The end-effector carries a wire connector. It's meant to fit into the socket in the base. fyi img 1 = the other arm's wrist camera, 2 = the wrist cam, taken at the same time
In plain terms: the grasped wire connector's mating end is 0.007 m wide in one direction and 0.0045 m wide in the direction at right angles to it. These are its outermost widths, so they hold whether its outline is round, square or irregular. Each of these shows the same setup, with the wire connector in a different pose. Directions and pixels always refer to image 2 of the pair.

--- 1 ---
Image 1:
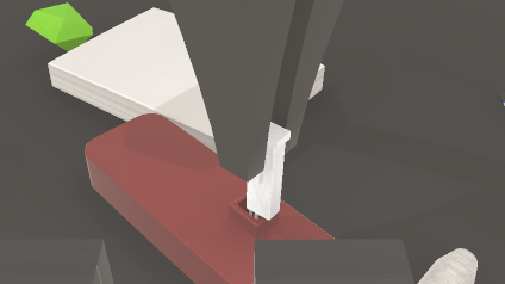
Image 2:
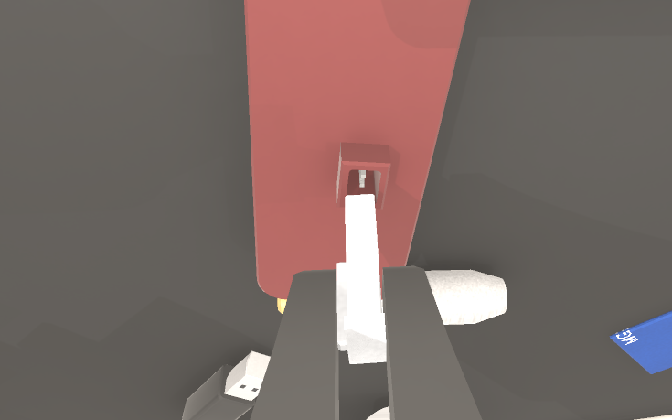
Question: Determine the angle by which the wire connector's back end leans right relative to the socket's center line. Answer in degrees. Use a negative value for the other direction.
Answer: 0.0

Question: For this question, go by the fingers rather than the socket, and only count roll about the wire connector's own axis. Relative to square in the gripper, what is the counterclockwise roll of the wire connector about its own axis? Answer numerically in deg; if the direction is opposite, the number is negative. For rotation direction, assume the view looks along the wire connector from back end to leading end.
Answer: 2.4

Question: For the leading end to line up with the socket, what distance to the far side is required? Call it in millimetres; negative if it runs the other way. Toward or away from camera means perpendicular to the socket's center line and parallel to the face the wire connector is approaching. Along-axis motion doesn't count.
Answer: -3.1
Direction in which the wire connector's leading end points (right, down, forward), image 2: [-0.05, -0.69, 0.72]

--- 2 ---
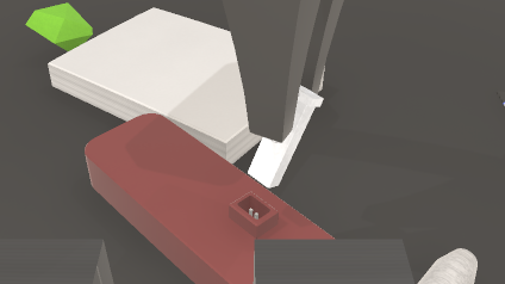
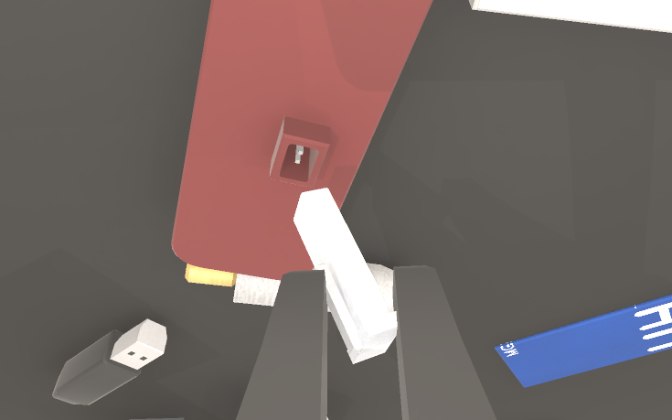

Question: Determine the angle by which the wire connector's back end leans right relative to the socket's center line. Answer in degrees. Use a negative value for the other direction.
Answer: 23.8

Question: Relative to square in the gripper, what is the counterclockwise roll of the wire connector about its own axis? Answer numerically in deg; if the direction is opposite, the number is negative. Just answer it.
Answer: -17.3

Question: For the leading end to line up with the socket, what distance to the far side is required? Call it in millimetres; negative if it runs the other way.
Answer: -0.8
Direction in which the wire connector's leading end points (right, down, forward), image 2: [-0.43, -0.75, 0.51]

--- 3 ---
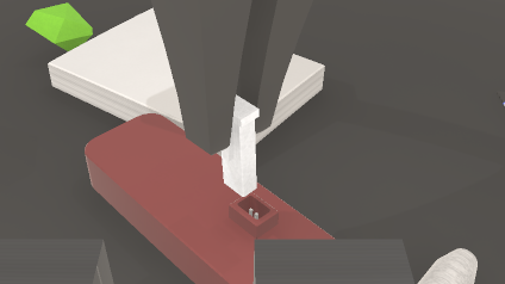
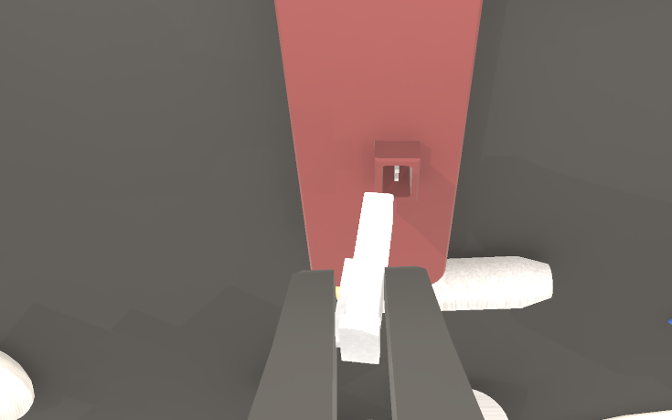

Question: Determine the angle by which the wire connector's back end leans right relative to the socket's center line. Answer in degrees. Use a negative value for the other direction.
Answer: -5.2

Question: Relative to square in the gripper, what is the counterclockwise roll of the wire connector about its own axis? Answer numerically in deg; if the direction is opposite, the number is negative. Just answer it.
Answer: 0.1

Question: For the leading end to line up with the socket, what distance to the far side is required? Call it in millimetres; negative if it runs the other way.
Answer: 2.0
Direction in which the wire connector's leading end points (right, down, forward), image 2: [0.11, -0.71, 0.69]

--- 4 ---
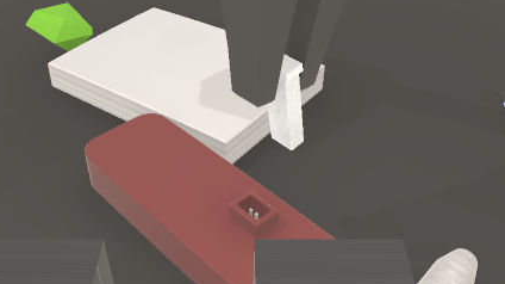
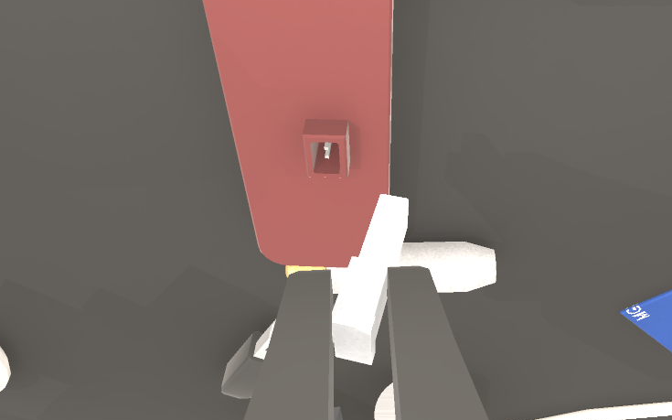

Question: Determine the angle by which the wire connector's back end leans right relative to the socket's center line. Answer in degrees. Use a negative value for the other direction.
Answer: -11.5

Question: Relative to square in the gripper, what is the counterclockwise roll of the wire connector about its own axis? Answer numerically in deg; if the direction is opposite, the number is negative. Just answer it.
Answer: 0.0

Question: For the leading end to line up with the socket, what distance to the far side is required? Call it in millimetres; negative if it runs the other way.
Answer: 2.9
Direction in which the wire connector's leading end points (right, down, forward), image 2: [0.25, -0.68, 0.69]

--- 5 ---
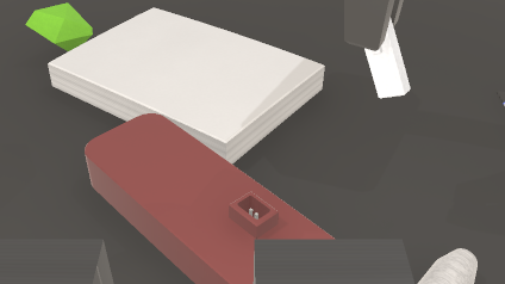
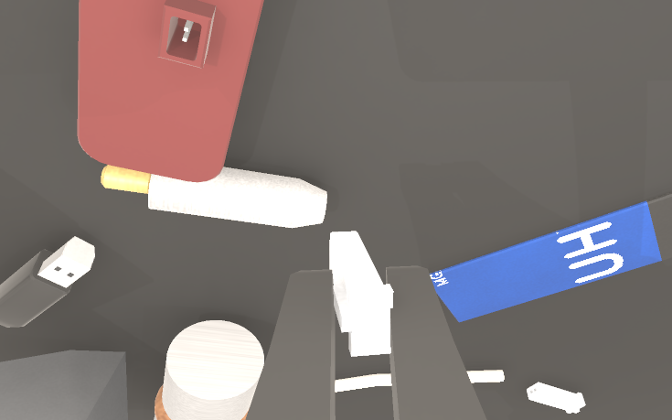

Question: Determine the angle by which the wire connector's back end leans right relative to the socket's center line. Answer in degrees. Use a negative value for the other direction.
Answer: 2.4

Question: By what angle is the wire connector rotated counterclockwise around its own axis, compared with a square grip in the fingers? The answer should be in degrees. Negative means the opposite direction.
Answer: -3.5

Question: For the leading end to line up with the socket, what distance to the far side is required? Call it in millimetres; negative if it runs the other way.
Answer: -17.1
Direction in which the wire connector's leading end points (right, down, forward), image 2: [-0.20, -0.25, 0.95]

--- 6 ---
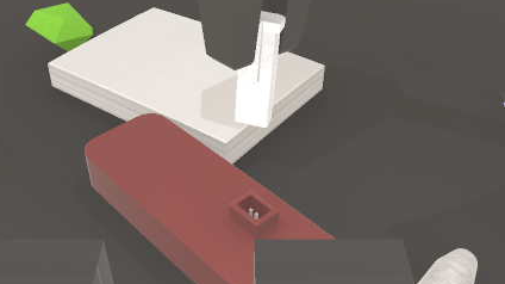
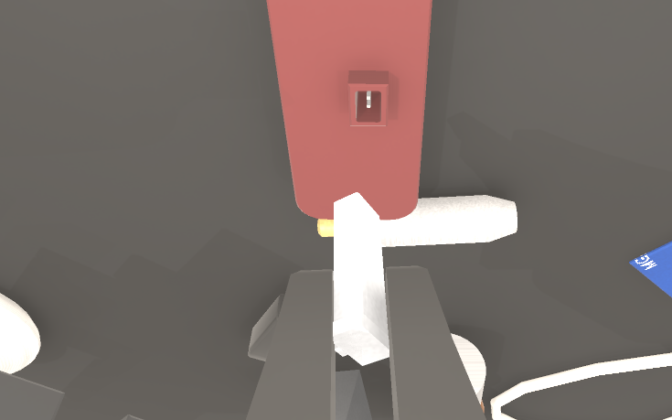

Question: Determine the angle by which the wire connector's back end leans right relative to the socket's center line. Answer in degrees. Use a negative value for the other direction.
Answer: 3.6

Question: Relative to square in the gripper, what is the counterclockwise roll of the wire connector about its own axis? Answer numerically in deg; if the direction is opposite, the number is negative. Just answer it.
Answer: 30.0

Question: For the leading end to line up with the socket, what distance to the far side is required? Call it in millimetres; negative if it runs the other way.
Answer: 0.1
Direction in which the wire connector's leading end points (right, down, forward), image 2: [-0.05, -0.69, 0.72]
